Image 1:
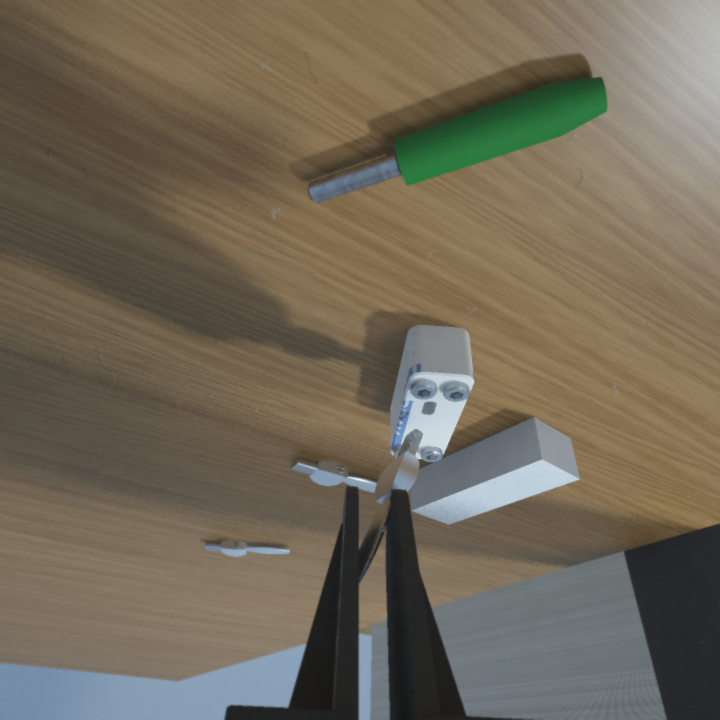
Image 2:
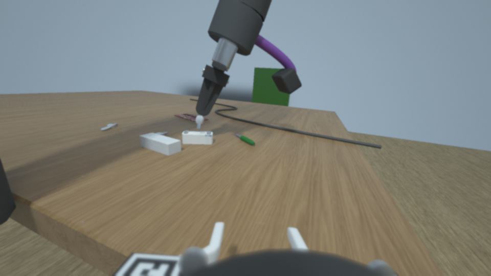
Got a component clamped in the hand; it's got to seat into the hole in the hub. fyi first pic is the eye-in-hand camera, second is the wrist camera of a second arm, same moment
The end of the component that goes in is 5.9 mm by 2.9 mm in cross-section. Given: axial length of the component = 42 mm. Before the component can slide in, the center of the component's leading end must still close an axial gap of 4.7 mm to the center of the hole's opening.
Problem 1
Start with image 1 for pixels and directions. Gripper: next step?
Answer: Tilt the component's back end 19° right and 10° away from the camera, pivoting on its tip. Turn it 23° counterclockwise, as seen from its back end. Move the component 0.004 m right and 0.005 m towards the camera. Then push it straight in.
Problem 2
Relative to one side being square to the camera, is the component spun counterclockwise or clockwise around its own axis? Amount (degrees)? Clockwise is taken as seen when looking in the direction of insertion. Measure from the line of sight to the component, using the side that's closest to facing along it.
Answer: 19° clockwise
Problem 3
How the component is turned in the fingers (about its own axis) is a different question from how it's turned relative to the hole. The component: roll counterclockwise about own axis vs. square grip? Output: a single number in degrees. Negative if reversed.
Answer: -24
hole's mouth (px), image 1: (429, 408)
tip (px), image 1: (414, 435)
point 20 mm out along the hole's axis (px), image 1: (432, 480)
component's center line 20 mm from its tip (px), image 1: (389, 498)
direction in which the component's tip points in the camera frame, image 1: [0.37, -0.65, 0.66]
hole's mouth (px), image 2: (202, 132)
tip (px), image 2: (198, 129)
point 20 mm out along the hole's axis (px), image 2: (202, 119)
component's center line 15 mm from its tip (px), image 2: (200, 119)
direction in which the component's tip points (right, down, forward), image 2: [-0.13, 0.99, -0.06]
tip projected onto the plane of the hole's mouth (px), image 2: (198, 132)
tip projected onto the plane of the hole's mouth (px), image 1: (414, 419)
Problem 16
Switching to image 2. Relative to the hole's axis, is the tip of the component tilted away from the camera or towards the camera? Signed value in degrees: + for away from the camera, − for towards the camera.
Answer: -20
